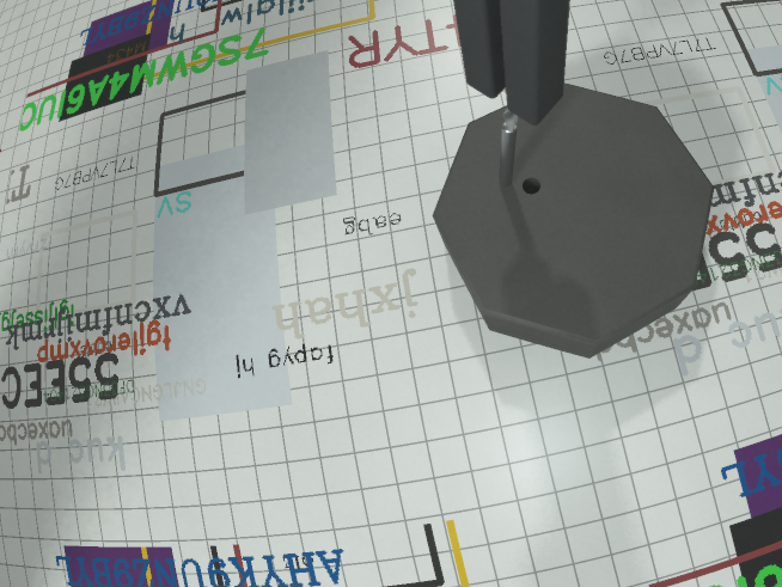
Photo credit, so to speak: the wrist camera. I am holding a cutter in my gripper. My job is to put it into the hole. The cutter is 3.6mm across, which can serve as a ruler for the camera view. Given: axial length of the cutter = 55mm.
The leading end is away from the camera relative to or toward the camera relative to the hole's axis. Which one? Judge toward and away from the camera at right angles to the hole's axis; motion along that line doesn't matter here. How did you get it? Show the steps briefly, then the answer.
Leading end at x=505, y=182, hole at x=531, y=185
Gap along the axis ≈ 0.4 mm
Pushed straight in, it lands at x=505, y=182
Its miss has a component of 4.7 px away from the camera
Scale that way ≈ 3.4 px/mm
Offset = 4.7 / 3.4 = 1.4 mm
Answer: away
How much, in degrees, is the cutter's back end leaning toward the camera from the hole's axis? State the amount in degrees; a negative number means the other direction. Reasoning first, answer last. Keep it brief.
If it were straight, the cutter would be seen about 25° from end-on
It's seen about 32° from end-on
Its back end leans 32 - 25 = 7° away from the camera, so its leading end points toward the camera
Answer: -7
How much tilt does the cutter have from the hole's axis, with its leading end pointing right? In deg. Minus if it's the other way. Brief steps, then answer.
Leading end at x=505, y=182
20 mm back along its center line: x=508, y=137
If it were straight, that would be at x=501, y=146
The difference has a component of 7.6 px right
At about 4.19 px/mm, that's 7.6 / 4.19 = 1.8 mm
Its back end leans asin(1.8 / 20) = 5° that way, so its leading end points left
Answer: -5
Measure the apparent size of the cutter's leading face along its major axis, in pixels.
13 px
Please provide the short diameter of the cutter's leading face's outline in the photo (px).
11 px
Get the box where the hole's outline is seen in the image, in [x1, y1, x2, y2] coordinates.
[522, 177, 540, 194]
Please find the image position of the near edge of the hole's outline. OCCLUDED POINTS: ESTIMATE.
x=532, y=194
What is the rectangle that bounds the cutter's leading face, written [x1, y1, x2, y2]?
[498, 176, 512, 187]
